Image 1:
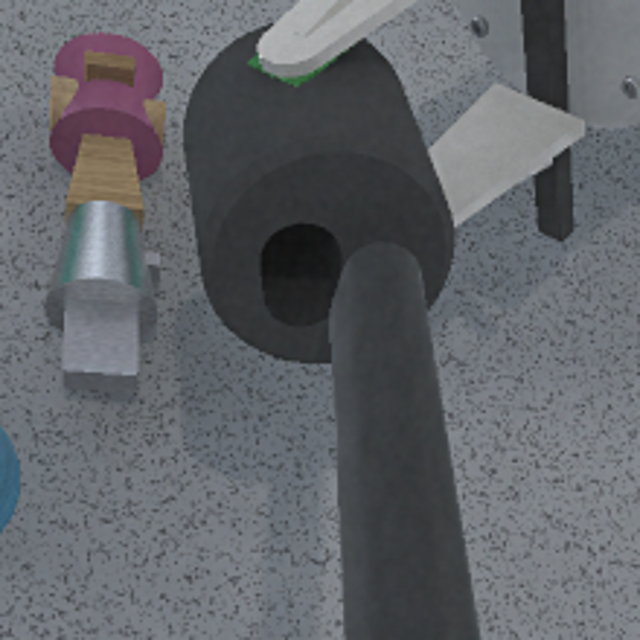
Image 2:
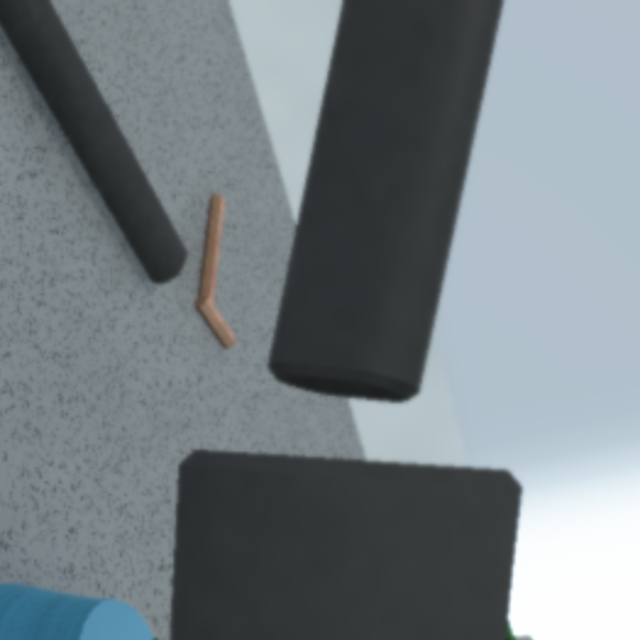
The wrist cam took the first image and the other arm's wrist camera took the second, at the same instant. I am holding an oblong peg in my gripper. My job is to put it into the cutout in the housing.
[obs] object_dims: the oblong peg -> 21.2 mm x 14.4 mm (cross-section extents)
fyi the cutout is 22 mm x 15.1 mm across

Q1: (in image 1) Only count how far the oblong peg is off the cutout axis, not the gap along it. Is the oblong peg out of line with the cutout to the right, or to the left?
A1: right
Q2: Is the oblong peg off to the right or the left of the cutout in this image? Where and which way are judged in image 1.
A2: The right
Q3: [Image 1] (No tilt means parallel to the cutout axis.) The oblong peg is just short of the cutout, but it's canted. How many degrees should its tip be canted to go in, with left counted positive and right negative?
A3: +5°
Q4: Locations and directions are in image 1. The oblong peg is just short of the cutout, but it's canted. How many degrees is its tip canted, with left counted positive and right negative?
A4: -5°
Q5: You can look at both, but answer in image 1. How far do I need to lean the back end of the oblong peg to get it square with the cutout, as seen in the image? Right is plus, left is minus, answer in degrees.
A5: 5°
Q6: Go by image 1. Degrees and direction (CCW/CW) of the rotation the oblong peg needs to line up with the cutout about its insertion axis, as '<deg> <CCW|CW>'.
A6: 20 CCW
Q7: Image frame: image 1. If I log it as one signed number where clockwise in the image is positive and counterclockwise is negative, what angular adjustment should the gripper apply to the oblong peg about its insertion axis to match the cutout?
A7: -20°
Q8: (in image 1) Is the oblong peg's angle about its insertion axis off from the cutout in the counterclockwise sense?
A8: No.
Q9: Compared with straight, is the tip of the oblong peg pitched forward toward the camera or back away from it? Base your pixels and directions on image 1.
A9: The tip is pitched back away from the camera.
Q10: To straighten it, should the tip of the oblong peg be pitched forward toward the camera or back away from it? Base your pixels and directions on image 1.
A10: The tip should be pitched forward toward the camera.
